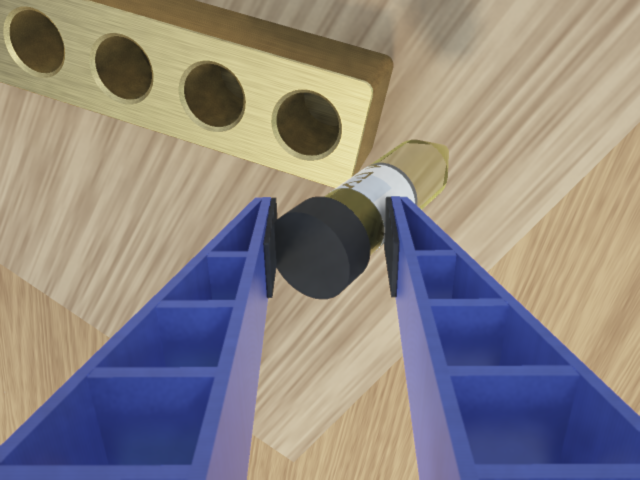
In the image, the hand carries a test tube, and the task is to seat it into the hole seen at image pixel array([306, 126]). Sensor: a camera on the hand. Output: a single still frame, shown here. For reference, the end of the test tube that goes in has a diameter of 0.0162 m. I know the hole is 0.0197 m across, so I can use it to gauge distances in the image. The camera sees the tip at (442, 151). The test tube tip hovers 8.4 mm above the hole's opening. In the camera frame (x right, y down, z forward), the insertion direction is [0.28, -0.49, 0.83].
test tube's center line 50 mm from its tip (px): (345, 227)
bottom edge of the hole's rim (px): (306, 156)
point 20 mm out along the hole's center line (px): (283, 150)
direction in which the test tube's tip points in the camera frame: [0.55, -0.43, 0.72]
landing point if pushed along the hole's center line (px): (445, 140)

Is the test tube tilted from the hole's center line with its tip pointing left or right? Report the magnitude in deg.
right, 17°

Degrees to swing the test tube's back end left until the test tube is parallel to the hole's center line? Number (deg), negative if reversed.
-17

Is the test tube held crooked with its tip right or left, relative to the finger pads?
right

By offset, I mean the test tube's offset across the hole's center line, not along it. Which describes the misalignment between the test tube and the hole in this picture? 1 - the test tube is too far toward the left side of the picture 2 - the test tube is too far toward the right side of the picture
2

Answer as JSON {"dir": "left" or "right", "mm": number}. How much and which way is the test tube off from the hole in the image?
{"dir": "right", "mm": 41.2}
